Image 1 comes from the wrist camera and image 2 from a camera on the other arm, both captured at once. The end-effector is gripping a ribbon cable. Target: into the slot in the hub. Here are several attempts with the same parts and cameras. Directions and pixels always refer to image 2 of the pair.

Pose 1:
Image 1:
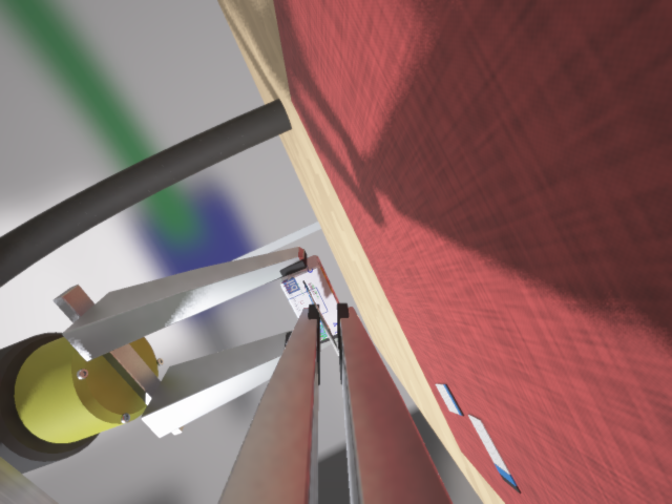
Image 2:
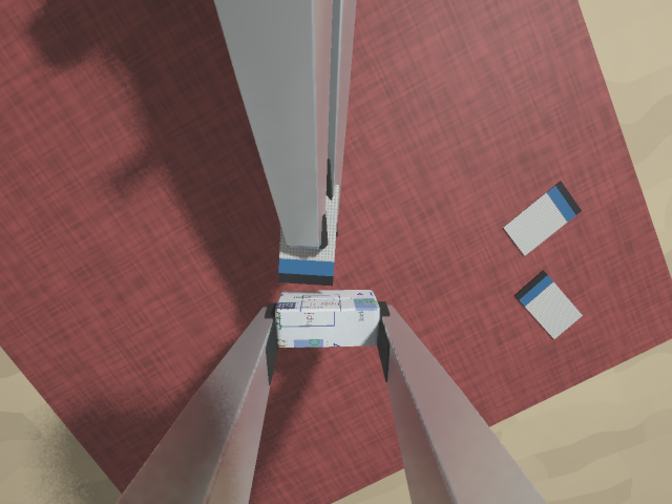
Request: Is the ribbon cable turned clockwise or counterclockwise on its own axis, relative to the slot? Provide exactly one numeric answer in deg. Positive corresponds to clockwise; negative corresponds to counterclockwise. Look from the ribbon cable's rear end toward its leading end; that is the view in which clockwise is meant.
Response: 3

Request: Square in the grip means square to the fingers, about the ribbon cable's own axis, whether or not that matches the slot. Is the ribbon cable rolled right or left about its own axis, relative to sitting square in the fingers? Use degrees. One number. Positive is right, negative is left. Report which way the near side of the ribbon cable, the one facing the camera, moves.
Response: 18

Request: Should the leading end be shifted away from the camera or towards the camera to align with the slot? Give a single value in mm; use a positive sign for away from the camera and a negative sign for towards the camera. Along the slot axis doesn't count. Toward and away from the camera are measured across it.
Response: -1

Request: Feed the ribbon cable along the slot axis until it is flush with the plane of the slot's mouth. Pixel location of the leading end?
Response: (306, 299)

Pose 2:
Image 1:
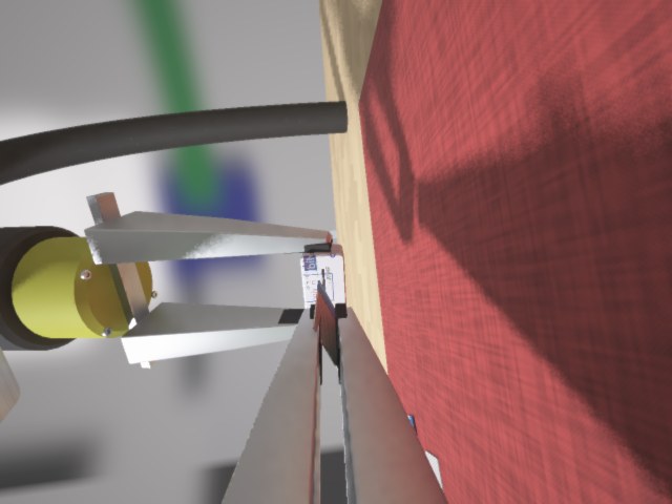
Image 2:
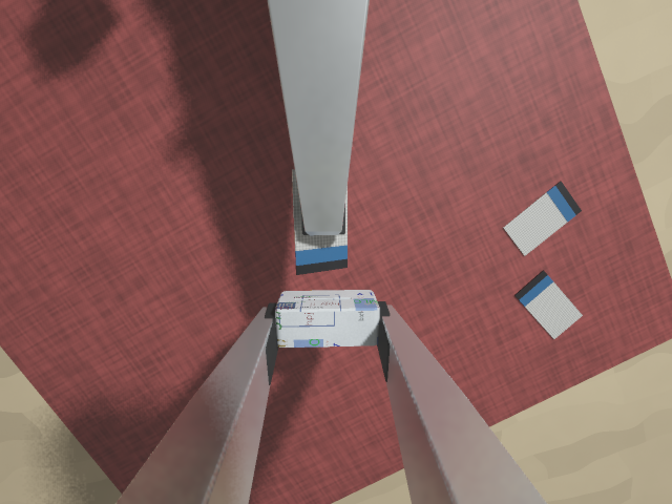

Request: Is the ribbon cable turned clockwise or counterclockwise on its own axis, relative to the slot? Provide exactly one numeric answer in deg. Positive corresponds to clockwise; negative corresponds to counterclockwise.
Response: -22

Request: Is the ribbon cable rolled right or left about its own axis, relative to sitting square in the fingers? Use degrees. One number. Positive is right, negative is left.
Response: 24

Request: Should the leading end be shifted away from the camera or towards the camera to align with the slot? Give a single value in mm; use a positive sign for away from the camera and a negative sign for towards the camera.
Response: -2

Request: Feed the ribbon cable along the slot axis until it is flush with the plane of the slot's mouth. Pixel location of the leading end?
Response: (322, 297)

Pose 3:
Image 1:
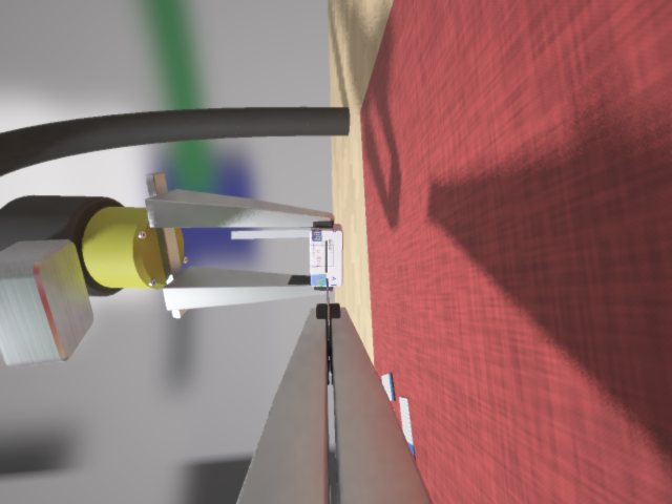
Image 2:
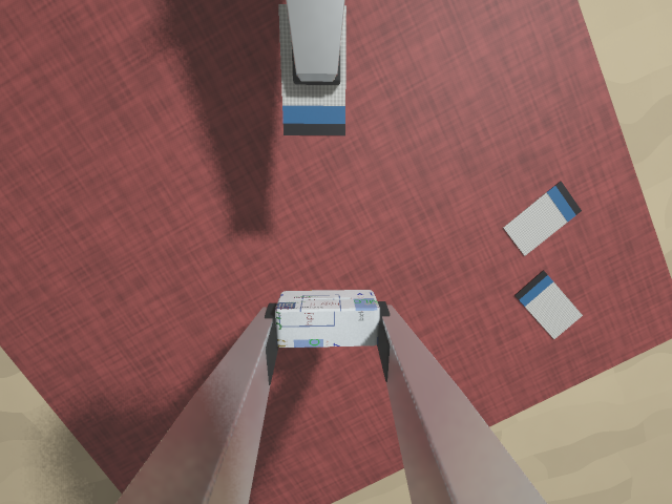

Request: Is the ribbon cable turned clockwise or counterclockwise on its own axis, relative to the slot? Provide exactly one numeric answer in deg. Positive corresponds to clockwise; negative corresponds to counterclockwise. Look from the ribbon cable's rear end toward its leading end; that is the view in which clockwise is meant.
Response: -1

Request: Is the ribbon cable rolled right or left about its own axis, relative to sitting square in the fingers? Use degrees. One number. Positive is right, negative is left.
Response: 0

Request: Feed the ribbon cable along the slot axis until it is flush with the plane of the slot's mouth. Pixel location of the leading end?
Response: (318, 299)

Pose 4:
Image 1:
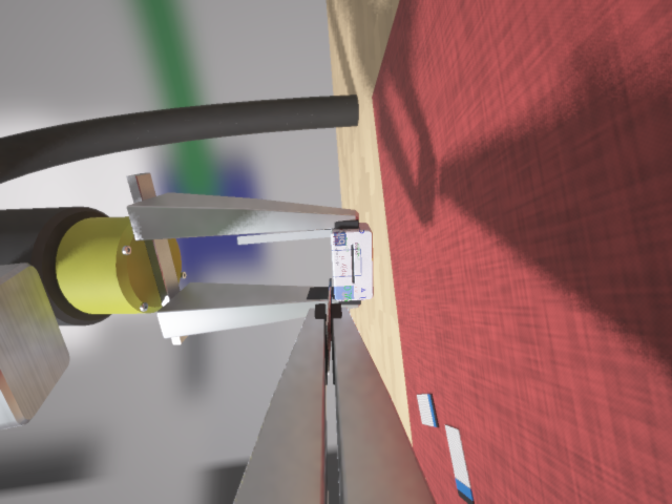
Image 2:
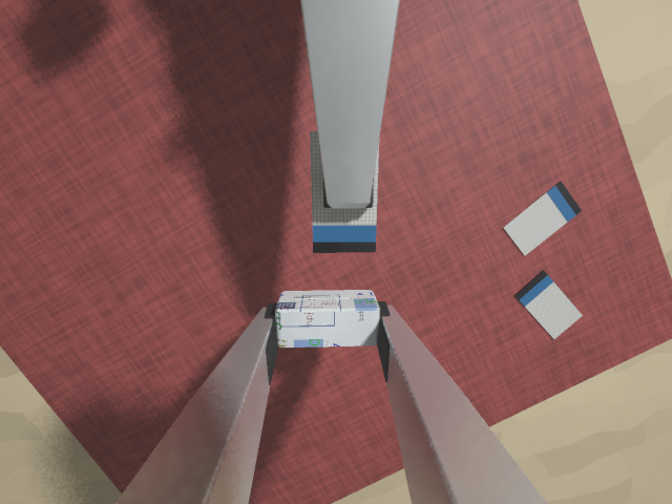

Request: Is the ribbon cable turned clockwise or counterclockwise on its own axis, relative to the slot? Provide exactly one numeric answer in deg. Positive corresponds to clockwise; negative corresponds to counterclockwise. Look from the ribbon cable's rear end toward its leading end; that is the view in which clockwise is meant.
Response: 2

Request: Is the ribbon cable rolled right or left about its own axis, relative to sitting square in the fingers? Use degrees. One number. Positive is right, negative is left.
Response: 0

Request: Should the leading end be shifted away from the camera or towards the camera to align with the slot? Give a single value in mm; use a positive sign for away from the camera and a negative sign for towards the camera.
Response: 13

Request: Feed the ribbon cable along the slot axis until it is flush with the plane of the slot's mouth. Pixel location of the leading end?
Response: (344, 311)

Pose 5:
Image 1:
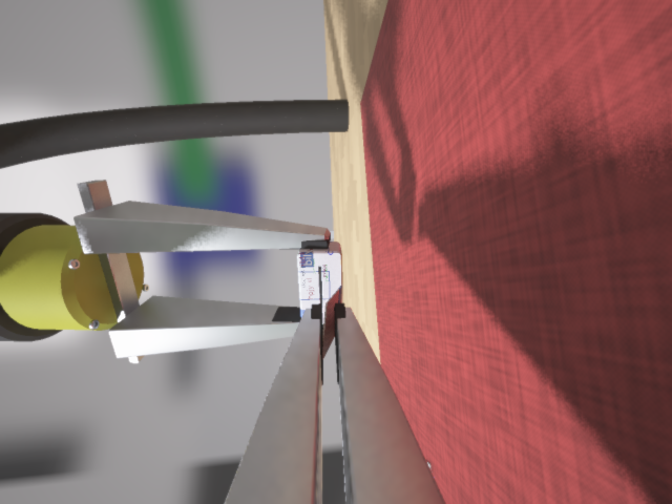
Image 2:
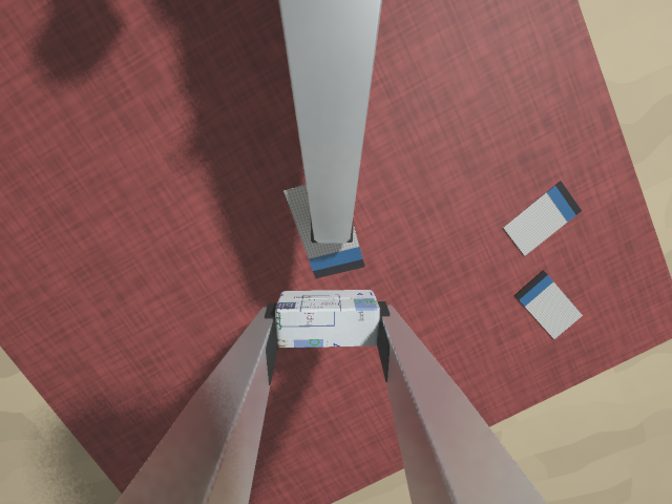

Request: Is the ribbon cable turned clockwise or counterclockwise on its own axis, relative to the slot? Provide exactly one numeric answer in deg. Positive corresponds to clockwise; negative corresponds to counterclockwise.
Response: 5

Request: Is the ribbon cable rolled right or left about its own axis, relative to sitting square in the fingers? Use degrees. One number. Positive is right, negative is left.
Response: -7

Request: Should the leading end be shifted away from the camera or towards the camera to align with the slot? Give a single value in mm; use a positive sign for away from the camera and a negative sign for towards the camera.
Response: -9

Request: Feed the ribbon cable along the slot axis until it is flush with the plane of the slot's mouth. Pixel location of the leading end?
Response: (340, 291)
